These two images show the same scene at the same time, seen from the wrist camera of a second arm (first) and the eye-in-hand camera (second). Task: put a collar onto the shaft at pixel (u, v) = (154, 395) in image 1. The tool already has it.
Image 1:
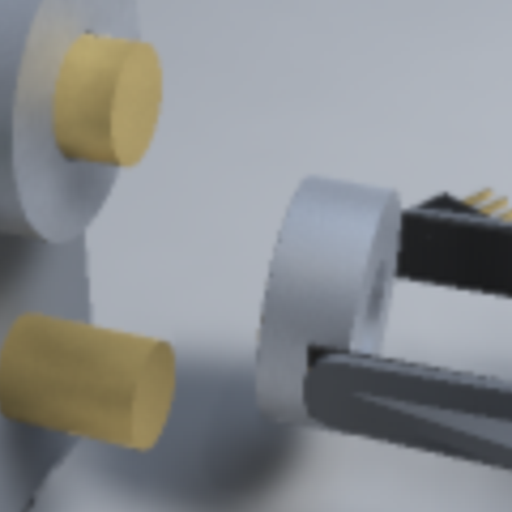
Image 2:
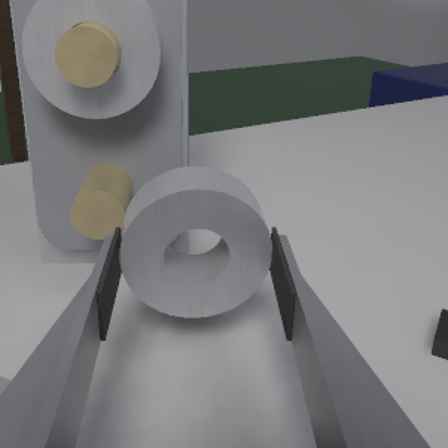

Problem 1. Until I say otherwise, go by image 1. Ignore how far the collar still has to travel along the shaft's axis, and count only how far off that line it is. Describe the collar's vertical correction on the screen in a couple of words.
Move it down

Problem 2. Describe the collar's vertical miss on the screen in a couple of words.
Too far up

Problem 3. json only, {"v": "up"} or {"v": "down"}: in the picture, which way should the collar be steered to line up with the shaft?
{"v": "down"}

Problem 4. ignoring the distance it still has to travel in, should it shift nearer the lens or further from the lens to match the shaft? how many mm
nearer the lens, 23.2 mm

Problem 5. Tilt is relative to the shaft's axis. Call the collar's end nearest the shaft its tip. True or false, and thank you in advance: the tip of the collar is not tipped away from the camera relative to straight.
True

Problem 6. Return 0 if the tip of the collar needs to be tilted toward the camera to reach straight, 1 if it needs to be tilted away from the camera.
1
